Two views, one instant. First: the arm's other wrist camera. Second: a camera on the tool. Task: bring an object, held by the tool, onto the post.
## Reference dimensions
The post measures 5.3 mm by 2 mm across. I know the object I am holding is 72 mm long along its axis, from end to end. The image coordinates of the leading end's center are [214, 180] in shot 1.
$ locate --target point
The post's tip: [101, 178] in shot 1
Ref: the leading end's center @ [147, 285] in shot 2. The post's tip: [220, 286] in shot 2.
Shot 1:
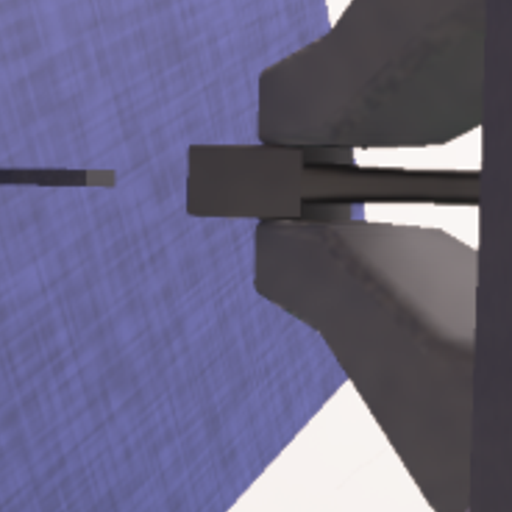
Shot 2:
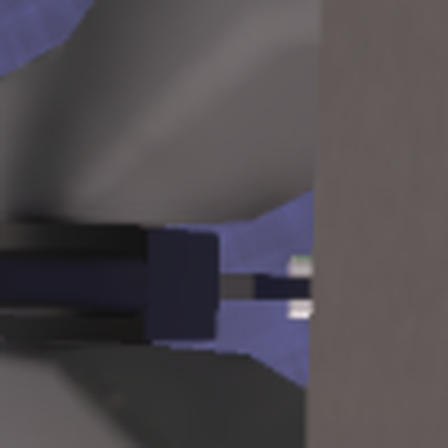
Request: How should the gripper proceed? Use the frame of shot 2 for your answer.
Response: It's lined up and straight, so slide it straight on.
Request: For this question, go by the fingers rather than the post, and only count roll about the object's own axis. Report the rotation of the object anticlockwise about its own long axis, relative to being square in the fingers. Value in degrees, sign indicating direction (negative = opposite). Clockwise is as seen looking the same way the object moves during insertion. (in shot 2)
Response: 0
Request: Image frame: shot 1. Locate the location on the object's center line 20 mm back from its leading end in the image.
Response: [374, 185]
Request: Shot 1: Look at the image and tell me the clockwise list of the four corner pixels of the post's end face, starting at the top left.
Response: [86, 169], [115, 170], [115, 187], [86, 186]
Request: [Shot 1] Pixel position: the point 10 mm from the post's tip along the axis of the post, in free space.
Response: [170, 179]
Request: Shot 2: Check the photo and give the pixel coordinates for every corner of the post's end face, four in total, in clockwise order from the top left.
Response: [188, 272], [253, 274], [252, 300], [187, 298]
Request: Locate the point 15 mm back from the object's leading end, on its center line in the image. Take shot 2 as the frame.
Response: [65, 282]
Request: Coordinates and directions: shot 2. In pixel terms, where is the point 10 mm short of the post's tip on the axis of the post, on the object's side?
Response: [176, 285]
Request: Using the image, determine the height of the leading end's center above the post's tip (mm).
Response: 16
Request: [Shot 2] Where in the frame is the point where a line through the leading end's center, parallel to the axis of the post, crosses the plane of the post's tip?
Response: [220, 285]
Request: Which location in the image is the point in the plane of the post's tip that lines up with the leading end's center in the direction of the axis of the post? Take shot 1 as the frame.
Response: [101, 178]
